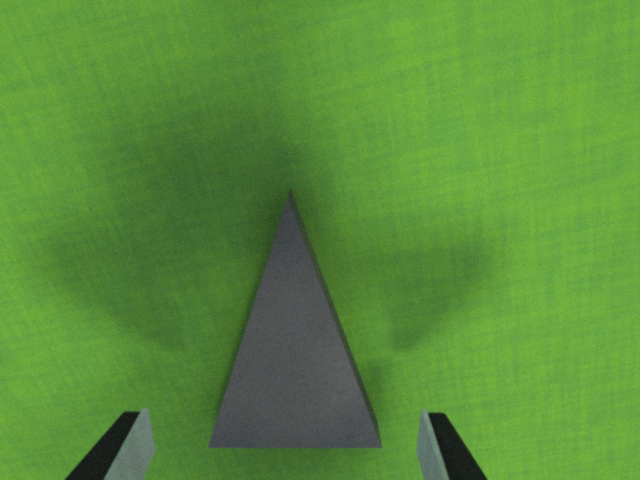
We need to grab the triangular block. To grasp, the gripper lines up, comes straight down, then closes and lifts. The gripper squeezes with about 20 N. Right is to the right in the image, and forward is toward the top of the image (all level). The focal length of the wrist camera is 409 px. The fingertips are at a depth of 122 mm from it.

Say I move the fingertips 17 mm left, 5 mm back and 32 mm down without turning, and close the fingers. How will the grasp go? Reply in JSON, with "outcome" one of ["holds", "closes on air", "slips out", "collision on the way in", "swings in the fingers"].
{"outcome": "collision on the way in"}
